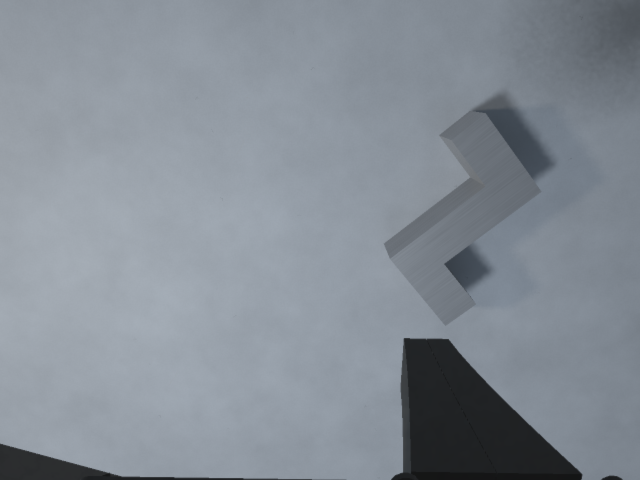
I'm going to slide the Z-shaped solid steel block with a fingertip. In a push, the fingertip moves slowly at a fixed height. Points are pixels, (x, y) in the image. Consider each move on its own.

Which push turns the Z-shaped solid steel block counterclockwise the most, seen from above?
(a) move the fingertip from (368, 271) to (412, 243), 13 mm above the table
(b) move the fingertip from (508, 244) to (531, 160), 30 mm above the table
(b)
